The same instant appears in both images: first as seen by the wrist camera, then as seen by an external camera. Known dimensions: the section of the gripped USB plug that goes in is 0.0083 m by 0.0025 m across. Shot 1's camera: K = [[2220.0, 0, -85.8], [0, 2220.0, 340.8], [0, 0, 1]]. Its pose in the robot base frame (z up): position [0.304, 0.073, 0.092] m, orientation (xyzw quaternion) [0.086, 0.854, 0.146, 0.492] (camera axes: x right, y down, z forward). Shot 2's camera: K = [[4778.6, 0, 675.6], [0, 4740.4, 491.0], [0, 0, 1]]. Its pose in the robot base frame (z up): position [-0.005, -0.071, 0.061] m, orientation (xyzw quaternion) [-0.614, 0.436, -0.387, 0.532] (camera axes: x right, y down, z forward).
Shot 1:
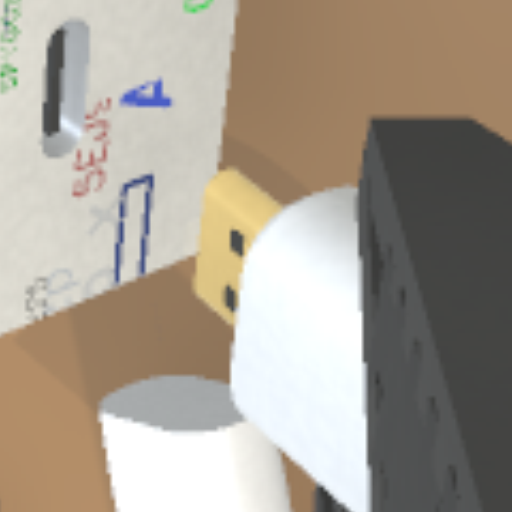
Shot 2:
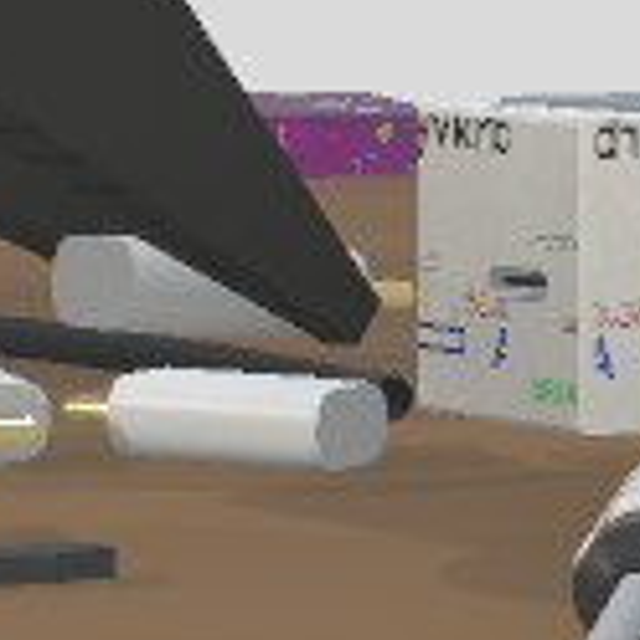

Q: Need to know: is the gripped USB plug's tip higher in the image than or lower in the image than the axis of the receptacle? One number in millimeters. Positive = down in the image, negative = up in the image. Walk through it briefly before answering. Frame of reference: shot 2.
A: Tip at [390, 293], receptacle at [517, 284]
Gap along the axis ≈ 12.5 mm
Pushed straight in, it lands at [498, 286]
Its miss has a component of 1.5 px down in the image
Scale that way ≈ 10.7 px/mm
Offset = 1.5 / 10.7 = 0.1 mm
So: 0.1
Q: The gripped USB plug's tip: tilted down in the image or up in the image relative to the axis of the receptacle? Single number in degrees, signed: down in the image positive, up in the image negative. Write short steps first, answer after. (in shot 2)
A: Tip at [390, 293]
30 mm back along its center line: [110, 282]
If it were straight, that would be at [112, 310]
The difference has a component of 28.1 px up in the image
At about 11.36 px/mm, that's 28.1 / 11.36 = 2.5 mm
Its tail end leans asin(2.5 / 30) = 5° that way, so its tip points down in the image
So: 5
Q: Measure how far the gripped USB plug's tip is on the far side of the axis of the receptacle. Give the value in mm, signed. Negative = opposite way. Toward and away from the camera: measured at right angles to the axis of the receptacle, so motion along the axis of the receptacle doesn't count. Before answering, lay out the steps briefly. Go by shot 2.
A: Shot 2: tip at [390, 293], receptacle at [517, 284]
Shot 1: tip at [214, 232], receptacle at [65, 89]
Let g be the gap along the axis, d the offset away from shot 2's camera, and s the offset downward in shot 2
s ≈ 0.1 mm
In shot 2 it looks 11.7 mm out along the axis: 0.79 g + 0.61 d = 11.7
In shot 1 it looks 1.9 mm across the axis (down is positive): 0.67 d - 0.75 s = 1.9
Solving: g = 12.5 mm, d = 2.9 mm
So: 2.9
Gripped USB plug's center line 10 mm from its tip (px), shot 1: [334, 330]
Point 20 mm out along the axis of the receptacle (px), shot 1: [312, 255]
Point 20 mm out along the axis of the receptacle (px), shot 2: [341, 294]
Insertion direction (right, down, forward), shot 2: [0.77, -0.08, 0.63]
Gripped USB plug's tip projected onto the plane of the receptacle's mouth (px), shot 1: [69, 131]
